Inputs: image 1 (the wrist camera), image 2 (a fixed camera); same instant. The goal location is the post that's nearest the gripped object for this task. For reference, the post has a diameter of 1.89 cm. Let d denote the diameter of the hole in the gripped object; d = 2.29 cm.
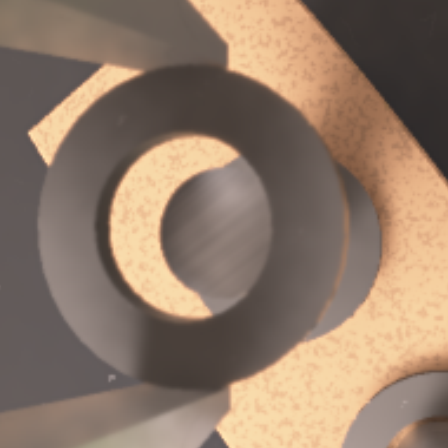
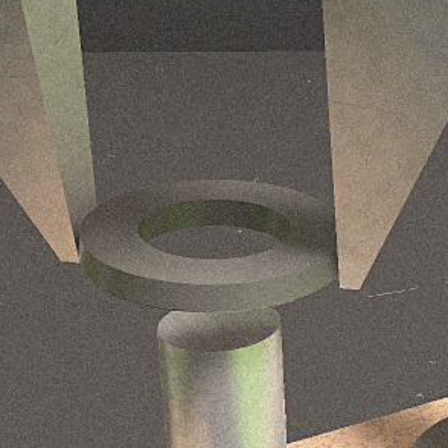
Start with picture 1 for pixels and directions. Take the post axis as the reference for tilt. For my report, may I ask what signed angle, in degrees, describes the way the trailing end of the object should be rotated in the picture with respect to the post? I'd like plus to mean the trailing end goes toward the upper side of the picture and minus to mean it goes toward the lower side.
+4°
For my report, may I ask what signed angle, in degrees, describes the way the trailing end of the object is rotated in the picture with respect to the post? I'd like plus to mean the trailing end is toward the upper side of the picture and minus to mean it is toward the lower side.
-4°
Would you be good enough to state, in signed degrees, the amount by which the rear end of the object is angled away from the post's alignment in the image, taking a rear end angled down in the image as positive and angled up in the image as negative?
+4°
